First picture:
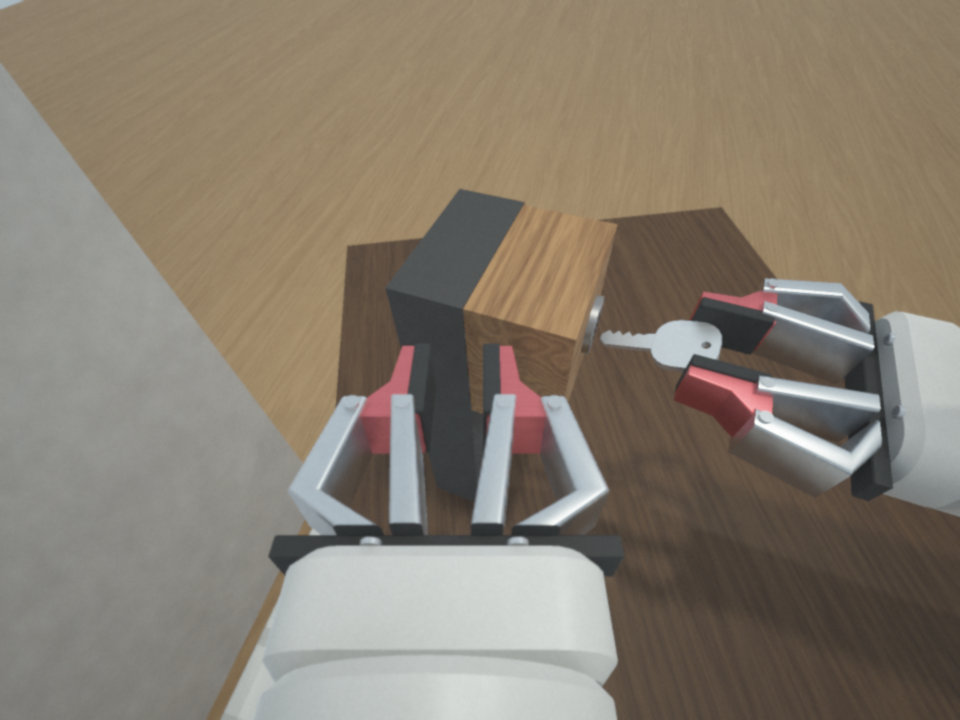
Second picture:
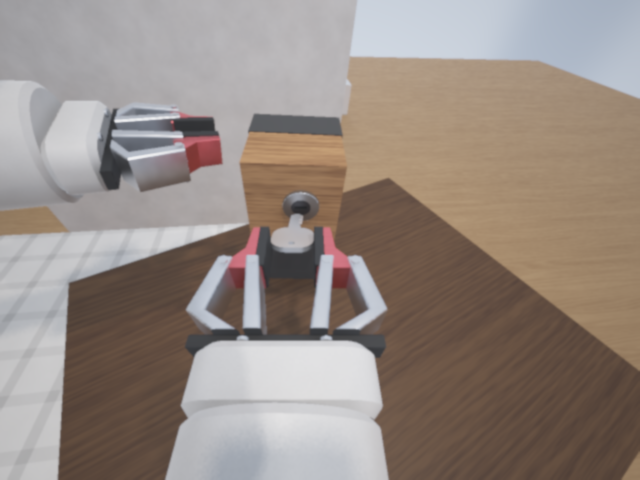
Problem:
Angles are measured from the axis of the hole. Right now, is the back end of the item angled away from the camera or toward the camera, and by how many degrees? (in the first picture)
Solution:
Toward the camera, 16 degrees
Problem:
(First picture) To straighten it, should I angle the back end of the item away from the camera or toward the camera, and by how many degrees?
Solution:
Away from the camera, 16 degrees
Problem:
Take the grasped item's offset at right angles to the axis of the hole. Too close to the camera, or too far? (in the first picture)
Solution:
Too far.
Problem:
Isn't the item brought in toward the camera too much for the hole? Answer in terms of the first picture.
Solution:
No
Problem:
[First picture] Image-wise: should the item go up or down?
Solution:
Up
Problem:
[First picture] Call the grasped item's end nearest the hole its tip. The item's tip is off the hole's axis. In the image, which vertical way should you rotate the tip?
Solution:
Up
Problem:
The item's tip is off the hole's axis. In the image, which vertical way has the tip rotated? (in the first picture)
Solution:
Down
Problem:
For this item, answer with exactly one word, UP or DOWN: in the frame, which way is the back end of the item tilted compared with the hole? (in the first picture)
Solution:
UP
